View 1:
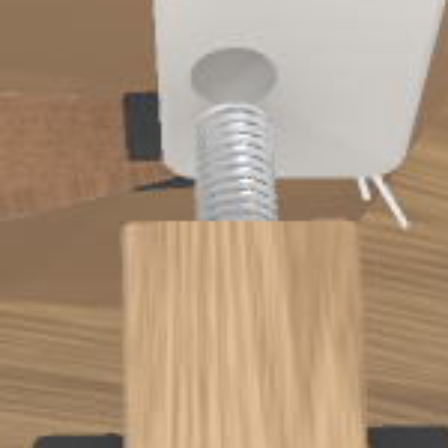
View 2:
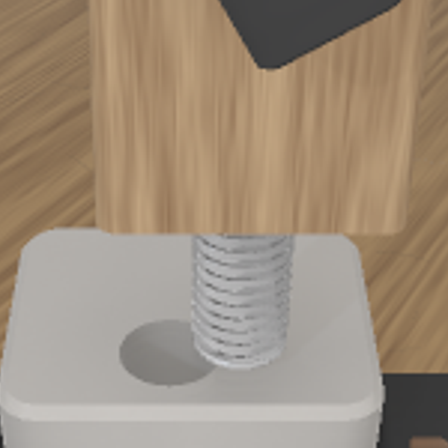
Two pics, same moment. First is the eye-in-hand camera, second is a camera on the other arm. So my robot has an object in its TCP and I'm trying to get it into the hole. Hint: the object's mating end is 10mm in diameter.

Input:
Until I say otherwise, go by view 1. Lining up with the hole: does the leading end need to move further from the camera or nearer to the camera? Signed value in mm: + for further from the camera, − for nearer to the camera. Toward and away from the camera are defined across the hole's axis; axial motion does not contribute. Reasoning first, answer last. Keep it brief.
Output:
View 1: leading end at (233, 125), hole at (233, 77)
View 2: leading end at (239, 340), hole at (169, 351)
Let g be the gap along the axis, d the offset away from view 1's camera, and s the offset to the right in view 1
s ≈ -0.1 mm
In view 1 it looks 5.7 mm out along the axis: 0.77 g + 0.63 d = 5.7
In view 2 it looks 7.3 mm across the axis (right is positive): 1.0 d - 0.02 s = 7.3
Solving: g = 1.4 mm, d = 7.3 mm
Answer: -7.3
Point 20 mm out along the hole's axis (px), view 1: (237, 219)
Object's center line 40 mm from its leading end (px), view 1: (241, 417)
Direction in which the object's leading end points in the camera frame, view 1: [-0.02, -0.93, 0.38]
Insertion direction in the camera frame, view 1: [-0.02, -0.93, 0.38]
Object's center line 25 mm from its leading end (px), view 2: (247, 126)
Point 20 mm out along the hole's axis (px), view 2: (167, 188)
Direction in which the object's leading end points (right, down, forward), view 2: [0.00, 0.74, 0.67]
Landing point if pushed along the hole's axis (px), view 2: (239, 351)
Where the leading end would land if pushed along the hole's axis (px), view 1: (233, 115)
